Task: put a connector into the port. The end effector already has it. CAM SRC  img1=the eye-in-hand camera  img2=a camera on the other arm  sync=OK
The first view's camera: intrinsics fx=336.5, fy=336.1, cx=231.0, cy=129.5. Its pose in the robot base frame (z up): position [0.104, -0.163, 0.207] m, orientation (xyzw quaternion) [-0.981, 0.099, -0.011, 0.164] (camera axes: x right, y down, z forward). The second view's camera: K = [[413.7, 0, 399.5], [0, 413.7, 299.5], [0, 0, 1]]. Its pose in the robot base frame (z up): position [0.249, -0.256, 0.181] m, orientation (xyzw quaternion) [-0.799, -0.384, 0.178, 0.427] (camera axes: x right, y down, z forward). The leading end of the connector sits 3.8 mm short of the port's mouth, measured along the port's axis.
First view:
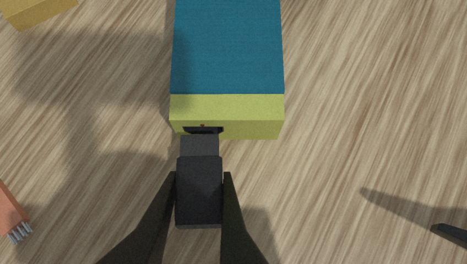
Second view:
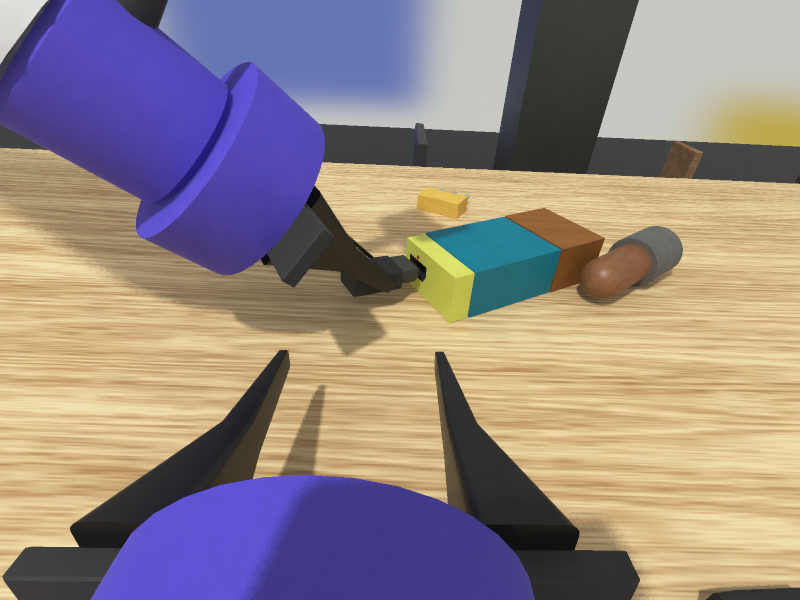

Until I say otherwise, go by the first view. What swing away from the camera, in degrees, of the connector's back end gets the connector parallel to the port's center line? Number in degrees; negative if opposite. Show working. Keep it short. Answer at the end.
If it were straight, the connector would be seen about 73° from end-on
It's seen about 67° from end-on
Its back end leans 73 - 67 = 6° towards the camera, so its leading end points away from the camera
=> 6

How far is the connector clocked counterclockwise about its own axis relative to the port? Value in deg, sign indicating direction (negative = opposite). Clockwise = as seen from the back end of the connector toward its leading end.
-1

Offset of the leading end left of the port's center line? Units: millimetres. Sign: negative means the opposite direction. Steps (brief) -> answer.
Leading end at (200, 138), port at (203, 130)
Gap along the axis ≈ 3.8 mm
Pushed straight in, it lands at (200, 130)
Its miss has a component of 3.3 px left
Scale that way ≈ 2.17 px/mm
Offset = 3.3 / 2.17 = 1.5 mm
=> 1.5

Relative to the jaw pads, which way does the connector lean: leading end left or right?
Left

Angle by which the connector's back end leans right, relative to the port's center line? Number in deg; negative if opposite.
1
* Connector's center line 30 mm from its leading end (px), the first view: (199, 203)
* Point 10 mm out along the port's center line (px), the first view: (203, 151)
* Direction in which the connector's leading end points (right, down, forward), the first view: [-0.03, -0.91, 0.41]
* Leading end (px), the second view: (410, 268)
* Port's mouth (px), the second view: (417, 268)
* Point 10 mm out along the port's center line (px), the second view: (402, 272)
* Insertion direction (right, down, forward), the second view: [0.88, -0.24, 0.41]
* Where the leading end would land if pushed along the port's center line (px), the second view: (416, 267)
